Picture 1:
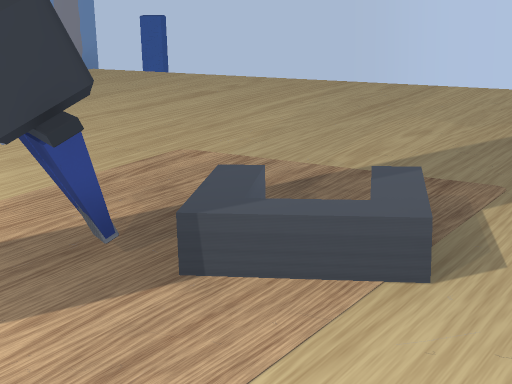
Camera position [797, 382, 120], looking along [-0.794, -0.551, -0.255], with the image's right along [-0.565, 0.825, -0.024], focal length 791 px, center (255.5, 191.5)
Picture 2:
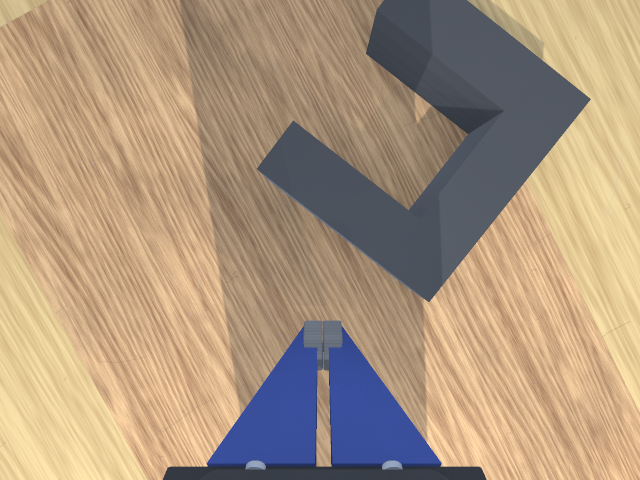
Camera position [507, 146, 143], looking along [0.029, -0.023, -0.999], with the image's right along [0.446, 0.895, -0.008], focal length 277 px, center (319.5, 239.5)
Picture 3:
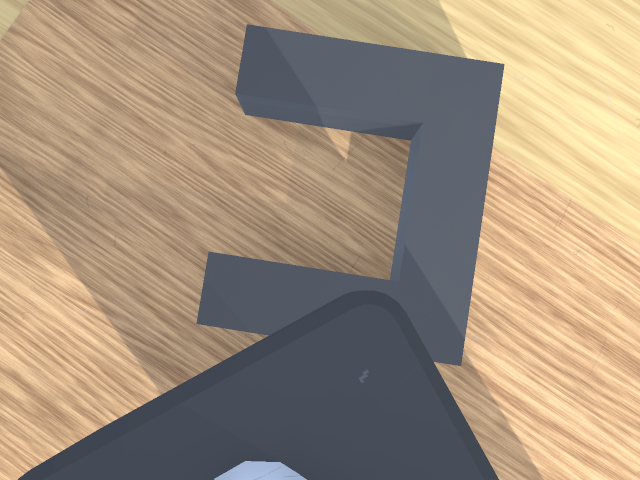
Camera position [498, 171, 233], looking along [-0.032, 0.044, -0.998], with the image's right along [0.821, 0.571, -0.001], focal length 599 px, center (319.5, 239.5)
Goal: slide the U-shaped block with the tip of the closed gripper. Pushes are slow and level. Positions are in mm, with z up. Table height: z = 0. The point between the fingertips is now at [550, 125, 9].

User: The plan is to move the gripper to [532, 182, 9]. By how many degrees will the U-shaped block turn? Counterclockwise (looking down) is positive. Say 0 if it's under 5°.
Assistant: 12

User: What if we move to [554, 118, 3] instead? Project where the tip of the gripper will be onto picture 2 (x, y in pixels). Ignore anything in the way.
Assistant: [313, 336]
